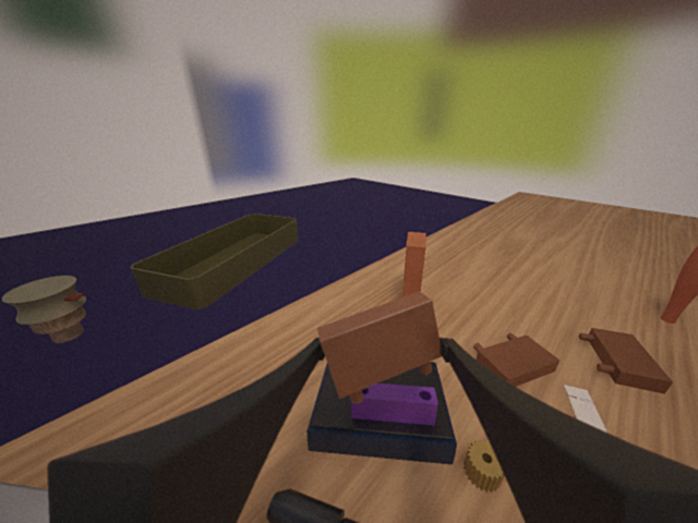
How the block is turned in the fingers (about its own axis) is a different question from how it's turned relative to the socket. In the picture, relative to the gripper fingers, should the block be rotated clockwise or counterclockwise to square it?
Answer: It should be rotated clockwise.

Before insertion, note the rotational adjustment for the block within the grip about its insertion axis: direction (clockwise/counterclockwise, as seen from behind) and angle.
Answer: Clockwise, 20°

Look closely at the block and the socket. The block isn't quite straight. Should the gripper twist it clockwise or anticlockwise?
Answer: clockwise

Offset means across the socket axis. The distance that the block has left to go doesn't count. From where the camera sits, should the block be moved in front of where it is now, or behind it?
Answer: behind

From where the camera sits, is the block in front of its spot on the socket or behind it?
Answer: in front

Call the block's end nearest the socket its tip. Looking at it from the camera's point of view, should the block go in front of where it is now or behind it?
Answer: behind

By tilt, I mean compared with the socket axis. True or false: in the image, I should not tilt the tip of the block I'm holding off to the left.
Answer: False
